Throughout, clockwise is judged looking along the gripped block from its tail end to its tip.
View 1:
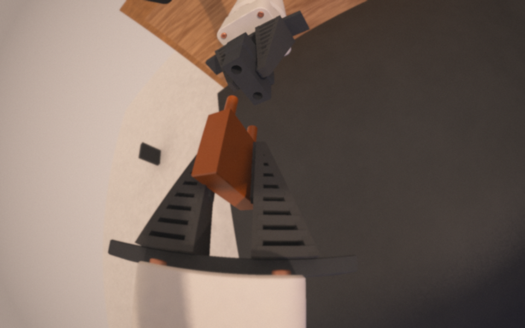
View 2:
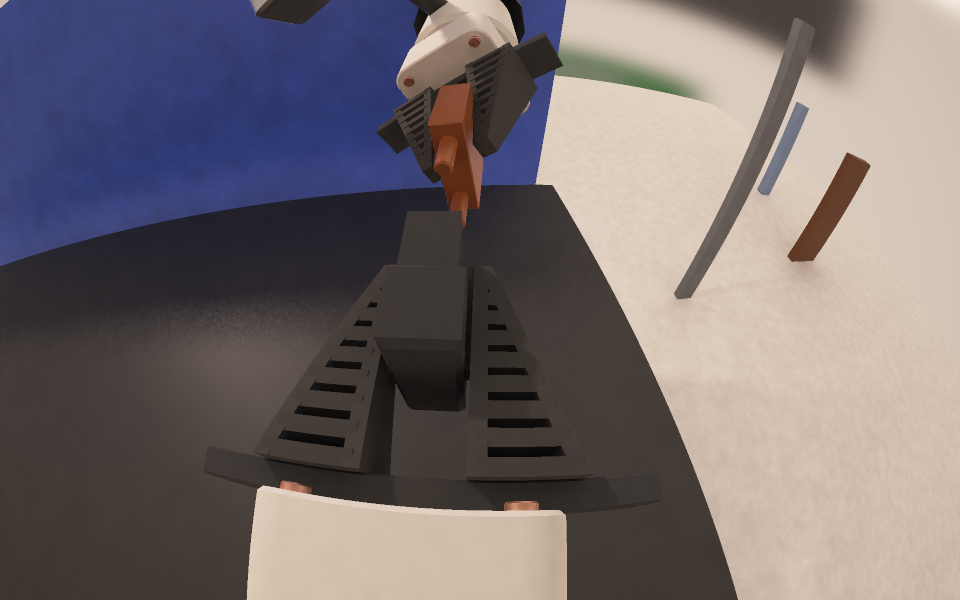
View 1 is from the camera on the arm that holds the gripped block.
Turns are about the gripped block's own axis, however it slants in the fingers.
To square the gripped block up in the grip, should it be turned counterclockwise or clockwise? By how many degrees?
clockwise, 25°

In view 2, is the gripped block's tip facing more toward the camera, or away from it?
toward
